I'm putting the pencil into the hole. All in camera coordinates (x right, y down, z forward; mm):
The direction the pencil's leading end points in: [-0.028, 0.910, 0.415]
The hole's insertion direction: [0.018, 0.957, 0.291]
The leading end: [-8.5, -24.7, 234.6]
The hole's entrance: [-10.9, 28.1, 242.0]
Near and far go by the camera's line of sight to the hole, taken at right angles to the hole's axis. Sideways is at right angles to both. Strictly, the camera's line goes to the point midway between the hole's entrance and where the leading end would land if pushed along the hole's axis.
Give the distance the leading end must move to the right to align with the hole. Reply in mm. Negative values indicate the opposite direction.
-3.7

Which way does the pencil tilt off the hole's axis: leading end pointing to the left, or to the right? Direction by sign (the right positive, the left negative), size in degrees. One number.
-2

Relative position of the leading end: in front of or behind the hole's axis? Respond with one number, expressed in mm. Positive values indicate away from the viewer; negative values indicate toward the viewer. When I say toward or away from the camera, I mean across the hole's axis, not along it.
8.1

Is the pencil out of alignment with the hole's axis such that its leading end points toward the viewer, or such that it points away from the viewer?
Away
